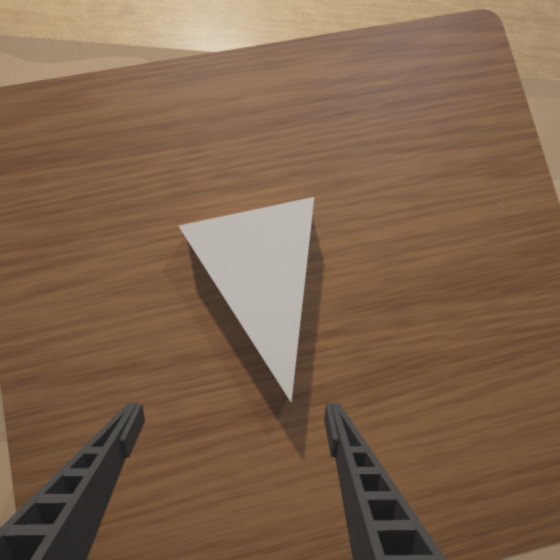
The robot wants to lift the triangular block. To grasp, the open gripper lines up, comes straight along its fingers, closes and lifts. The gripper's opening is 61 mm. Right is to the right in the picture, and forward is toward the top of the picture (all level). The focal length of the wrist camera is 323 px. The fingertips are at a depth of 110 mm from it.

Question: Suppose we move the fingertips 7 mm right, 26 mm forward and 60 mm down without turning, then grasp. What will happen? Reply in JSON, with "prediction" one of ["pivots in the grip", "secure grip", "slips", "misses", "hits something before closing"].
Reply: {"prediction": "secure grip"}

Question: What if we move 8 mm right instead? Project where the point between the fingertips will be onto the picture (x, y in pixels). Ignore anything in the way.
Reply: (258, 411)

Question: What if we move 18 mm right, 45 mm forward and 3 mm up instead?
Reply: (288, 278)
